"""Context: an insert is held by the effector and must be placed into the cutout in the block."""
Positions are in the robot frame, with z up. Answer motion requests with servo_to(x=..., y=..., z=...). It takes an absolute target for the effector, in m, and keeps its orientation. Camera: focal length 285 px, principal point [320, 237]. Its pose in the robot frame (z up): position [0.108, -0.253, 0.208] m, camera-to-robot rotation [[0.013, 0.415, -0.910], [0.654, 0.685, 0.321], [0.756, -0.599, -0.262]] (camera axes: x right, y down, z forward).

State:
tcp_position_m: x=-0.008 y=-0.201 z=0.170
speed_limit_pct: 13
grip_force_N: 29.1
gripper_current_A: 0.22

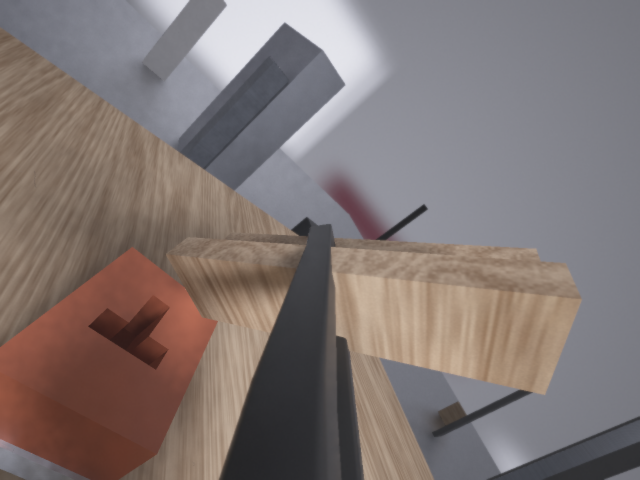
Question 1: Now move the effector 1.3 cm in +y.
servo_to(x=-0.008, y=-0.188, z=0.170)
